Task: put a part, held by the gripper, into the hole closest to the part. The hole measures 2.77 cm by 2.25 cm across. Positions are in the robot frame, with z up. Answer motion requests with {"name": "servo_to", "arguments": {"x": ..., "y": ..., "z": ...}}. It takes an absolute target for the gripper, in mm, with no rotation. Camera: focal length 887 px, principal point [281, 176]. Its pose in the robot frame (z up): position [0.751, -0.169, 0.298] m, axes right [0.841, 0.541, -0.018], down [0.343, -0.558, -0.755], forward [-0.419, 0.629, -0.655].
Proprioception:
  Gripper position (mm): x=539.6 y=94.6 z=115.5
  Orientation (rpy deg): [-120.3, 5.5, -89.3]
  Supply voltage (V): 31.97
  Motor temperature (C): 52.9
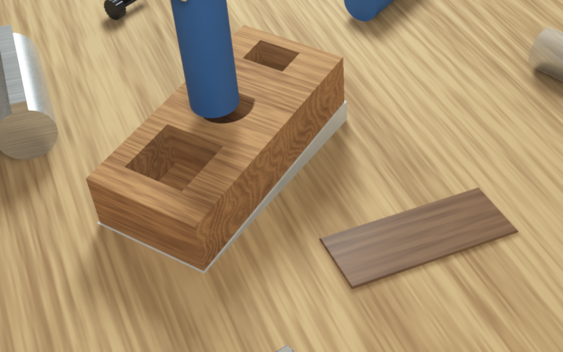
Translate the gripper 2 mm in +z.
{"name": "servo_to", "arguments": {"x": 539.6, "y": 94.6, "z": 117.5}}

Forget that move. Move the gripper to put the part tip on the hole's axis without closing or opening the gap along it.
{"name": "servo_to", "arguments": {"x": 539.4, "y": 102.5, "z": 116.3}}
